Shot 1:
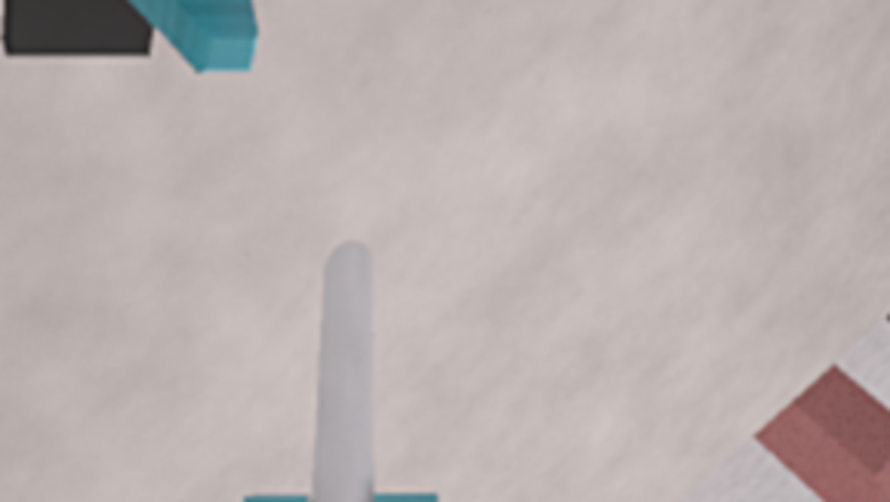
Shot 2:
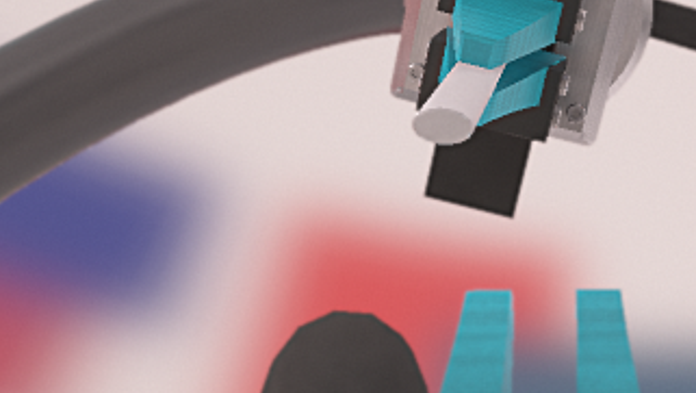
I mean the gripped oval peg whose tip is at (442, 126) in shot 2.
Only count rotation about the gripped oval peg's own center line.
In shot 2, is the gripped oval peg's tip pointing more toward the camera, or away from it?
toward
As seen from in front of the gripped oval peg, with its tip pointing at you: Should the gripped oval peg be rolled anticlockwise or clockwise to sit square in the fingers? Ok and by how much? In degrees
clockwise, 10°
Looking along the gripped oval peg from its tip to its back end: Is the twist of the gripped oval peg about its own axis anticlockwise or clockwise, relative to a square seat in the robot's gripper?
anticlockwise
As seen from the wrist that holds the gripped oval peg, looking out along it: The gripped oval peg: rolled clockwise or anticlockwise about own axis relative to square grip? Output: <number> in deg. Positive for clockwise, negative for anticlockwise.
10
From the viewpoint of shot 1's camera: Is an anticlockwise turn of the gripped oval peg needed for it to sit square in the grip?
yes
